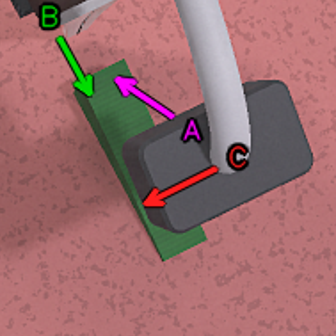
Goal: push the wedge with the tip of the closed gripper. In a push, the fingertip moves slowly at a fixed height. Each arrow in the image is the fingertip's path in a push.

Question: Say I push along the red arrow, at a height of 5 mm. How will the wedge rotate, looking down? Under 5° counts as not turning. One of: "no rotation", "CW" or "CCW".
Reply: CW
